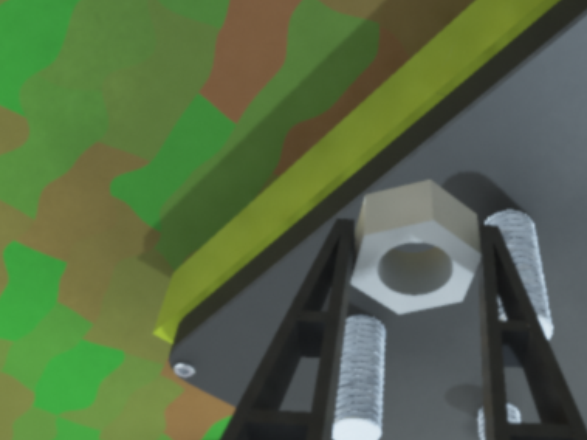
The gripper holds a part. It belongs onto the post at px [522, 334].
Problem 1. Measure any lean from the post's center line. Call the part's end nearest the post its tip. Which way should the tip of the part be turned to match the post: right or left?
Right
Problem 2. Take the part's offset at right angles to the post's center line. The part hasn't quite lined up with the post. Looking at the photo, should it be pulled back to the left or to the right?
It should be pulled back to the right.
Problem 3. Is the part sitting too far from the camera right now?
No
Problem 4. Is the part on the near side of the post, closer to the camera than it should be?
Yes
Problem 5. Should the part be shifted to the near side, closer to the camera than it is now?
No
